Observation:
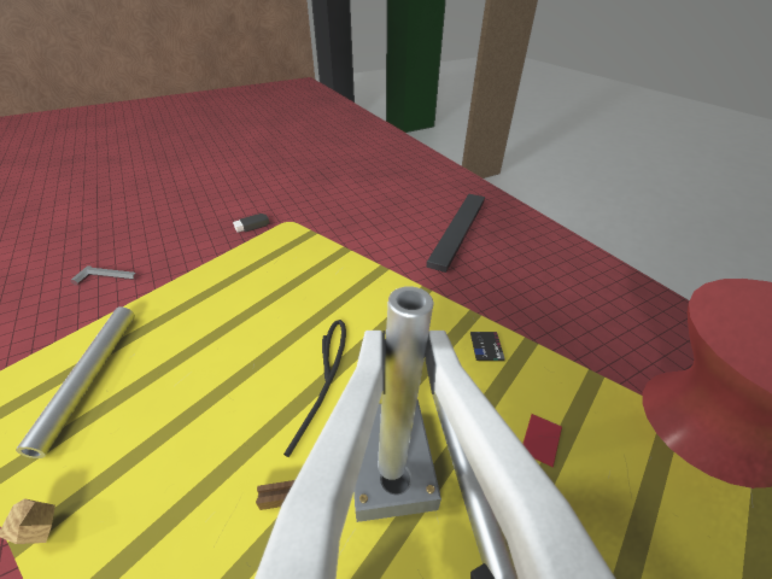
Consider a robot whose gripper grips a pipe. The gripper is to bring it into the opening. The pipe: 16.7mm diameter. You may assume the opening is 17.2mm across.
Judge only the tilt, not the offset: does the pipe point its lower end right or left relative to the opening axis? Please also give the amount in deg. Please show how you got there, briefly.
Lower end at (391, 465)
50 mm back along its center line: (396, 420)
If it were straight, that would be at (393, 421)
The difference has a component of 3.5 px right
At about 1.96 px/mm, that's 3.5 / 1.96 = 1.8 mm
Its back end leans asin(1.8 / 50) = 2° that way, so its lower end points left
=> Left, 2°
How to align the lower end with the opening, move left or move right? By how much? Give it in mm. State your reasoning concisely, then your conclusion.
Lower end at (391, 465), opening at (396, 478)
Gap along the axis ≈ 9.8 mm
Pushed straight in, it lands at (391, 472)
Its miss has a component of 5.0 px left
Scale that way ≈ 1.63 px/mm
Offset = 5.0 / 1.63 = 3.1 mm
=> Right, 3.1 mm
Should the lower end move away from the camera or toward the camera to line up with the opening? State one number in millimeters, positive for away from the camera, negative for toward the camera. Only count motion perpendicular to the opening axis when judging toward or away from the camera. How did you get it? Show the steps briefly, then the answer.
Lower end at (391, 465), opening at (396, 478)
Gap along the axis ≈ 9.8 mm
Pushed straight in, it lands at (391, 472)
Its miss has a component of 5.5 px away from the camera
Scale that way ≈ 1.66 px/mm
Offset = 5.5 / 1.66 = 3.3 mm
=> -3.3
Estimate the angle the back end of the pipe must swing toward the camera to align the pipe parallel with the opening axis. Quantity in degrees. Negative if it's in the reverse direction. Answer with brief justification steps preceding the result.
Lower end at (391, 465)
50 mm back along its center line: (396, 420)
If it were straight, that would be at (393, 421)
The difference has a component of 1.4 px away from the camera
At about 1.78 px/mm, that's 1.4 / 1.78 = 0.8 mm
Its back end leans asin(0.8 / 50) = 1° that way, so its lower end points toward the camera
=> +1
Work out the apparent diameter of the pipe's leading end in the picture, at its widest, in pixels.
28 px
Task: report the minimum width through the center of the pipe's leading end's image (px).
27 px
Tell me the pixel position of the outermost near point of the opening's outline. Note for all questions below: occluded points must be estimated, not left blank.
(395, 493)
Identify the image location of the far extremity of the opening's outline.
(396, 464)
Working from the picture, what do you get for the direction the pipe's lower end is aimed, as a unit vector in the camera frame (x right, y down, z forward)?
[-0.04, 0.75, 0.66]
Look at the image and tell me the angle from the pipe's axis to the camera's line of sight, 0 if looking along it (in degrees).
25°
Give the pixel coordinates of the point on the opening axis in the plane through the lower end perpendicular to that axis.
(396, 471)
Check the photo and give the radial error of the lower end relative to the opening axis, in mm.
4.5 mm
